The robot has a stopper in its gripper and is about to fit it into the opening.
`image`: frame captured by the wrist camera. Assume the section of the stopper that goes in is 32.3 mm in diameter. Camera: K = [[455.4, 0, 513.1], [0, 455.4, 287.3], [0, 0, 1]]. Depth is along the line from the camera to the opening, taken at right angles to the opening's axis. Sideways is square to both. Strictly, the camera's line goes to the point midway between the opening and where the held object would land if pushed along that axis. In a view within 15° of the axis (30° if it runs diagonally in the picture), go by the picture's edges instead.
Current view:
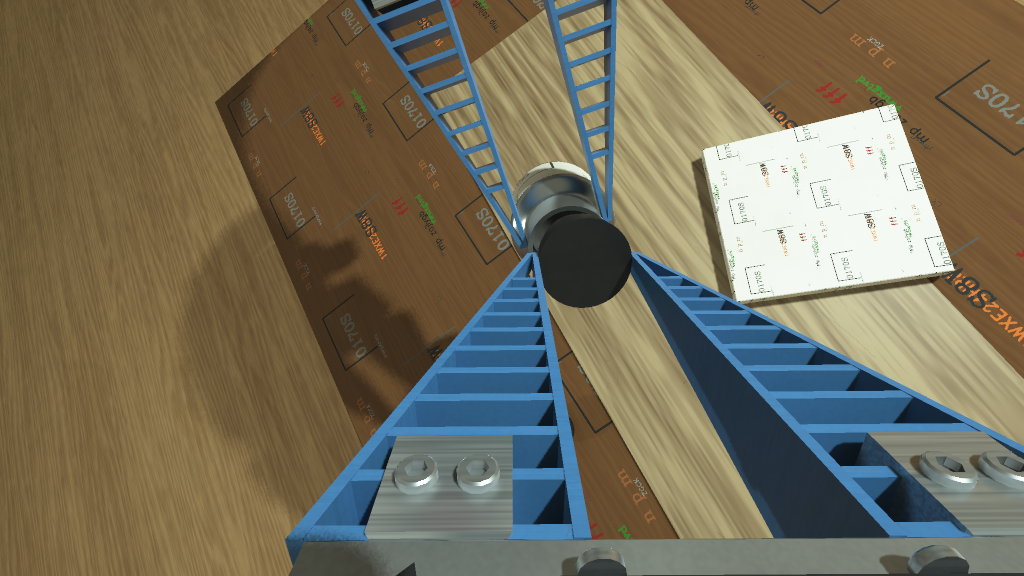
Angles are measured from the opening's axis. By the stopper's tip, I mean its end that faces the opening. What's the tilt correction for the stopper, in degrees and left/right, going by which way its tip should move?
3° right
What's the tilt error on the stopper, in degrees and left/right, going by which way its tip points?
3° left
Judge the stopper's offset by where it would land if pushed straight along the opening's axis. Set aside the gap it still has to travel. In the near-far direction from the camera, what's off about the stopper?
It's too near the camera.
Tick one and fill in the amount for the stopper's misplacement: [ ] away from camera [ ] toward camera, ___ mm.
Toward camera, 4 mm
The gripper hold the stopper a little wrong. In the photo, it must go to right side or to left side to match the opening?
Left side
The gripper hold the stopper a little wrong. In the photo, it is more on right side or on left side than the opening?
Right side
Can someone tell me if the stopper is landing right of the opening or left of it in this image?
It's landing right of it.
